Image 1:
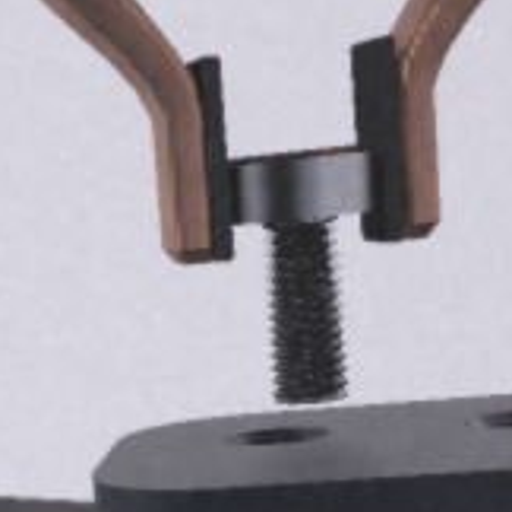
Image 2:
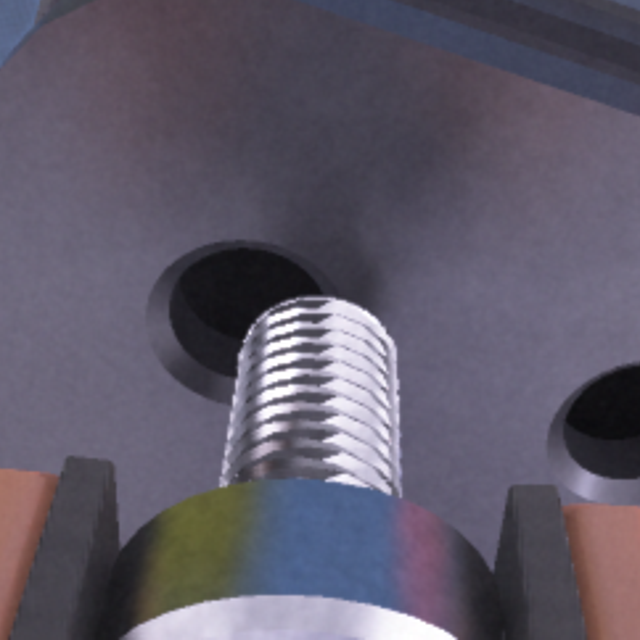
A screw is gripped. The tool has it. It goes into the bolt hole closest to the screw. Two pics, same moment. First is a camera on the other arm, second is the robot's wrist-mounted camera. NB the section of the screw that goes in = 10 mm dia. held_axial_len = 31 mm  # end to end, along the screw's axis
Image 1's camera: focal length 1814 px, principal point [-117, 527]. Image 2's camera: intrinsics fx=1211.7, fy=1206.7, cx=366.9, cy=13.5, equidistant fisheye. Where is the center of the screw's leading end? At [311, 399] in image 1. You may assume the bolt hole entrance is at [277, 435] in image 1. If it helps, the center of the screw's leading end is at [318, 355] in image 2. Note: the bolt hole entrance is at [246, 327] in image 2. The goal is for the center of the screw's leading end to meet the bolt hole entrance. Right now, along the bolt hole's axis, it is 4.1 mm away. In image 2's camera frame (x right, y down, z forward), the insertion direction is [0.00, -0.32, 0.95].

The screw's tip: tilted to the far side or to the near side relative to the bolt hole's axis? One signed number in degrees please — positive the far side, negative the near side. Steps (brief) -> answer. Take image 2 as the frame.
If it were straight, the screw would be seen about 35° from end-on
It's seen about 35° from end-on
Its tail end leans 35 - 35 = 0°
Answer: 0

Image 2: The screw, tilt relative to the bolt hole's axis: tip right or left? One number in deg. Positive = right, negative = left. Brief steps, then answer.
Tip at [318, 355]
20 mm back along its center line: [305, 578]
If it were straight, that would be at [305, 578]
The difference has a component of 0.0 px left
At about 20.04 px/mm, that's 0.0 / 20.04 = 0.0 mm
Its tail end leans asin(0.0 / 20) = 0° that way
Answer: 0

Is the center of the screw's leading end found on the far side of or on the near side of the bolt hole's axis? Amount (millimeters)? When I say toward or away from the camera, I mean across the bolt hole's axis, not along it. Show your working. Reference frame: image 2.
Image 2: tip at [318, 355], bolt hole at [246, 327]
Image 1: tip at [311, 399], bolt hole at [277, 435]
Let g be the gap along the axis, d the offset away from image 2's camera, and s the offset to the right in image 2
s ≈ 4.8 mm
In image 2 it looks 1.1 mm out along the axis: 0.56 g + 0.82 d - 0.04 s = 1.1
In image 1 it looks 4.3 mm out along the axis: 0.99 g - 0.15 d + 0.03 s = 4.3
Solving: g = 4.0 mm, d = -1.2 mm
Answer: near side, 1.2 mm

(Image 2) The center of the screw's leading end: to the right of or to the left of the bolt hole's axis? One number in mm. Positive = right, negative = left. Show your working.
Tip at [318, 355], bolt hole at [246, 327]
Gap along the axis ≈ 4.1 mm
Pushed straight in, it lands at [320, 320]
Its miss has a component of 72.8 px right
Scale that way ≈ 15.02 px/mm
Offset = 72.8 / 15.02 = 4.8 mm
Answer: 4.8
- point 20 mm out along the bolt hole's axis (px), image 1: [266, 278]
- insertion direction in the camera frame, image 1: [0.11, 0.98, 0.18]
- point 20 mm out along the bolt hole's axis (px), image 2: [215, 531]
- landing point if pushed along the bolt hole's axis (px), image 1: [313, 430]

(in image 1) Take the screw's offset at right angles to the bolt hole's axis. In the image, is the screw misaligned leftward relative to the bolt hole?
No
